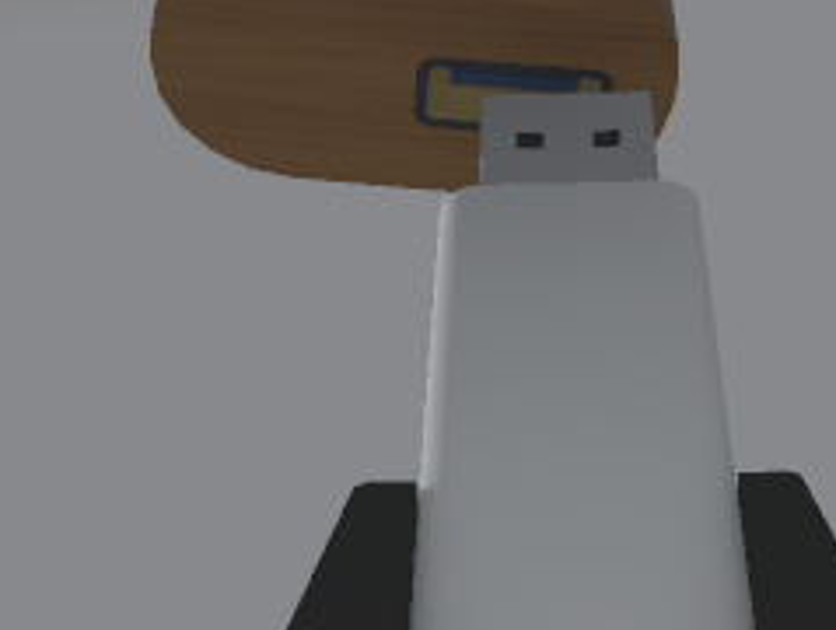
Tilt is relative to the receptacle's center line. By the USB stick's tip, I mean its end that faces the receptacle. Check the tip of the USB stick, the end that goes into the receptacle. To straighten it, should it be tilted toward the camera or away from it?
Toward the camera
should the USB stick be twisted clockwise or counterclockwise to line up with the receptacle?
clockwise
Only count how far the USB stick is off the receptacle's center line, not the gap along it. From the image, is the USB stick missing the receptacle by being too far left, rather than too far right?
No
